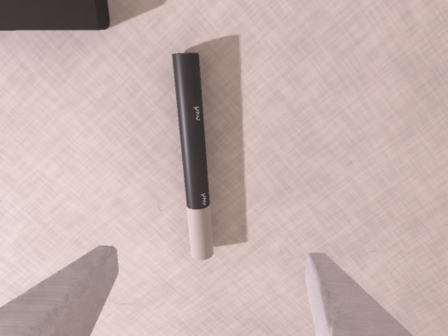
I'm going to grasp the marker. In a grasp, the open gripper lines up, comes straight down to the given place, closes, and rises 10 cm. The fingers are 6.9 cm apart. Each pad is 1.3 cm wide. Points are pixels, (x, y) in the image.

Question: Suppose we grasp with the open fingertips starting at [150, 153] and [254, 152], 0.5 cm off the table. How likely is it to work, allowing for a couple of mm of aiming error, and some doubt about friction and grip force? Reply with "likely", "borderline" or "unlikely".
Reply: likely
